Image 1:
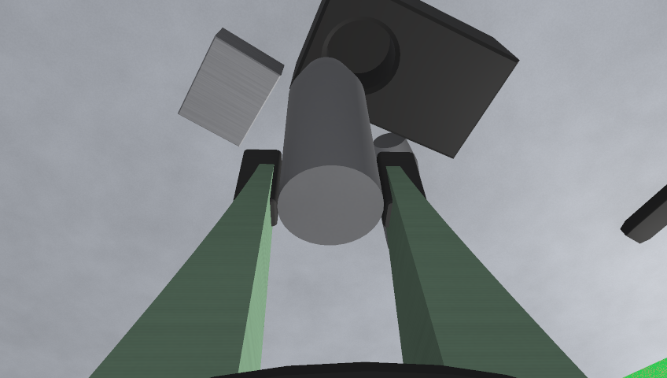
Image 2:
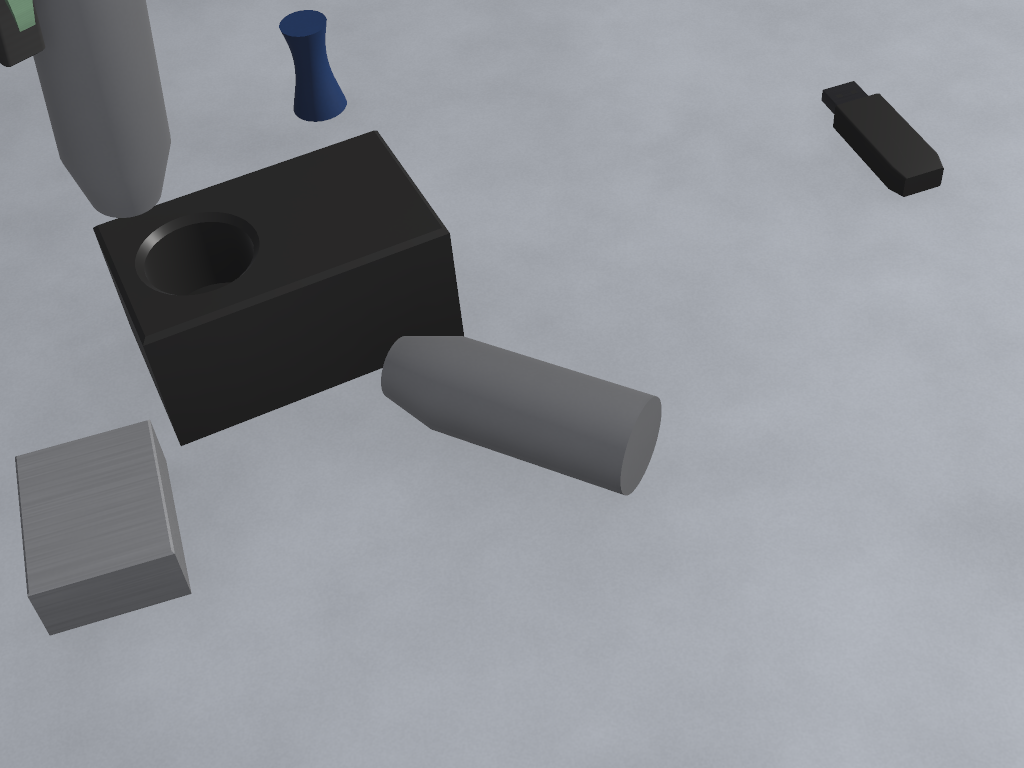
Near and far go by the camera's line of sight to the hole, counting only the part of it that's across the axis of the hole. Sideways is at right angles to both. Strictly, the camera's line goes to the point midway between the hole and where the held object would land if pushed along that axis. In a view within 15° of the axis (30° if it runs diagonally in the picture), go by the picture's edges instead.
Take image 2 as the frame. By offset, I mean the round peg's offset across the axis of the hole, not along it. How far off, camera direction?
6.6 mm too close to the camera.
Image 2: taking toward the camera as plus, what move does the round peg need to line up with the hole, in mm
-6.6 mm
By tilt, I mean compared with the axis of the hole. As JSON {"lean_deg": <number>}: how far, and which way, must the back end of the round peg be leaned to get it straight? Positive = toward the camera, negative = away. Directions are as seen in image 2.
{"lean_deg": -5}
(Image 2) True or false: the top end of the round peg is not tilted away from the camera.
True
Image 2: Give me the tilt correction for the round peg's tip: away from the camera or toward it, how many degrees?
Toward the camera, 5°
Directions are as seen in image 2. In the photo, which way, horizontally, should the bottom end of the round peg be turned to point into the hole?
Right
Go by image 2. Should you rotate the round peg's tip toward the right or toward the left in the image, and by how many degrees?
Toward the right, 5°
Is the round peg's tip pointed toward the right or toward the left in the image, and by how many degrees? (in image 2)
Toward the left, 5°
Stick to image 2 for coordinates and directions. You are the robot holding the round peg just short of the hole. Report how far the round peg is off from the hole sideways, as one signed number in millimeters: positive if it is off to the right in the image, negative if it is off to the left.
-12.7 mm
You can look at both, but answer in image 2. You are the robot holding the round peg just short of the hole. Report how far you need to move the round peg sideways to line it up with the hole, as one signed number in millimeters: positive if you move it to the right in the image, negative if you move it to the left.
+12.7 mm
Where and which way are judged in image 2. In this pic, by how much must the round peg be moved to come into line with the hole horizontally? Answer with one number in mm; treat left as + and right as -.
-12.7 mm
